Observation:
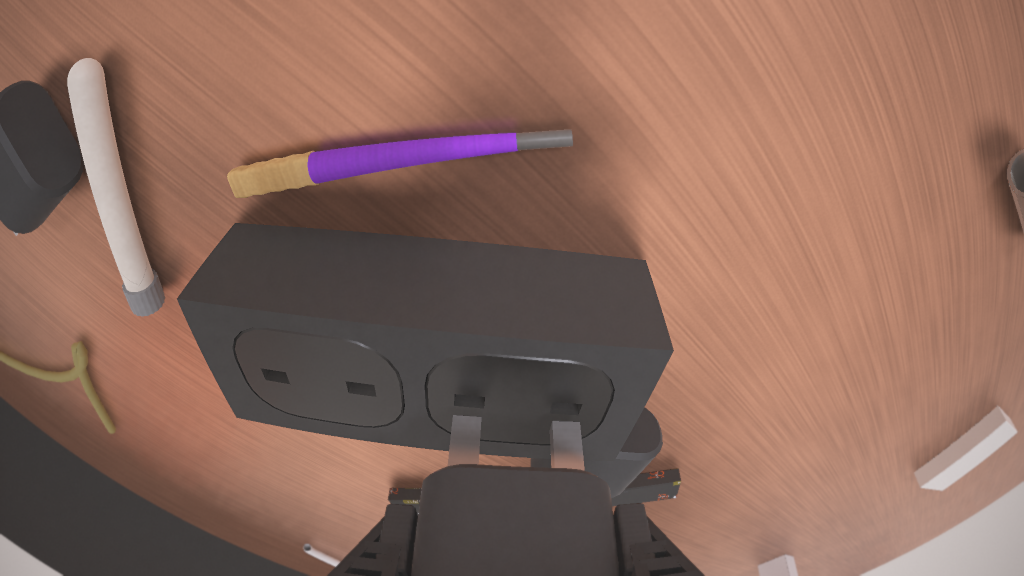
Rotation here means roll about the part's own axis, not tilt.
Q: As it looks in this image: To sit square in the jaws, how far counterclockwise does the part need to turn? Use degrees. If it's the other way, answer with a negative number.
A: +5
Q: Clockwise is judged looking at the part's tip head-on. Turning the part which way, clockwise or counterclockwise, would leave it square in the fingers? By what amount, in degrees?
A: 5° clockwise
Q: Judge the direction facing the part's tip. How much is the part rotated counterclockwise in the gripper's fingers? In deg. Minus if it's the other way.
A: +5
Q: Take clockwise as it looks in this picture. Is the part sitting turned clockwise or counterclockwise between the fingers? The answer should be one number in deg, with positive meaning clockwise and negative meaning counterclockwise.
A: +5
